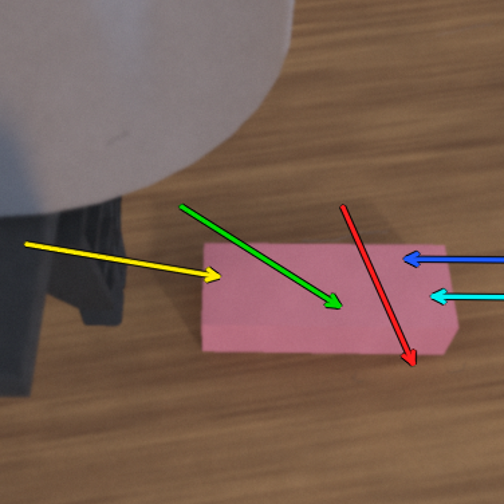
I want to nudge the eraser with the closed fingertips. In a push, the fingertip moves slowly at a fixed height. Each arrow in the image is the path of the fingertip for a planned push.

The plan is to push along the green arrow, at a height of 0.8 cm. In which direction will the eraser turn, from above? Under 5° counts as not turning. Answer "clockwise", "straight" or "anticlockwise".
anticlockwise
